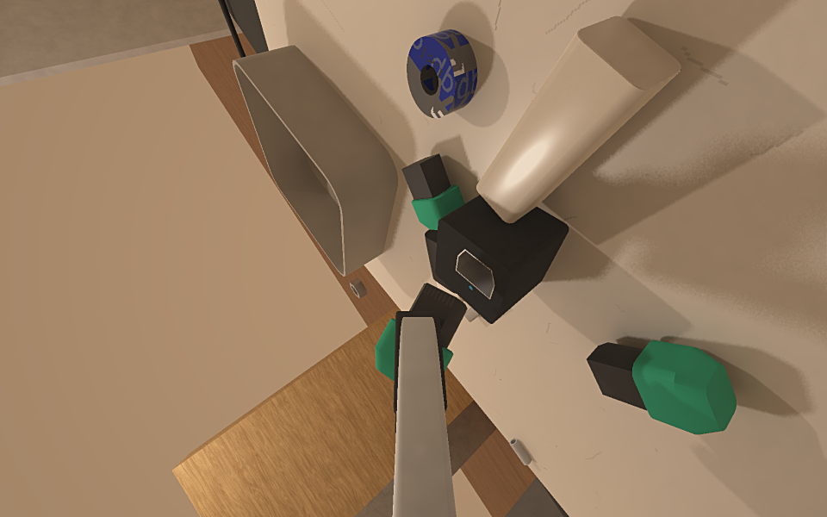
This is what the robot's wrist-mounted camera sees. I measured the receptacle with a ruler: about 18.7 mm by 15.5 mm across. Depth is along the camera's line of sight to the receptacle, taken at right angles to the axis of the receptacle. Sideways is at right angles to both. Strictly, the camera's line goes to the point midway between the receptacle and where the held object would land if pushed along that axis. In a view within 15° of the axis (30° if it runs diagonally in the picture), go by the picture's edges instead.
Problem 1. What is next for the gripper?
Tilt the grasped power plug's rear end 24.5° up in the image and 17.0° towards the camera, pivoting on its leading end. Roll it 3.0° counterclockwise, as seen from its rear end. Move the grasped power plug 1.5 mm towards the camera. Then guide it straight in.
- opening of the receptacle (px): [475, 272]
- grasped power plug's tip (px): [445, 294]
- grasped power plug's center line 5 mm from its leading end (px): [438, 305]
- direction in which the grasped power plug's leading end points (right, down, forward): [0.49, -0.86, 0.15]
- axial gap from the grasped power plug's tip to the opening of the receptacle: 15.5 mm
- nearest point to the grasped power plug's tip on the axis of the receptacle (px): [446, 293]
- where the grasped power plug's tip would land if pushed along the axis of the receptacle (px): [473, 273]
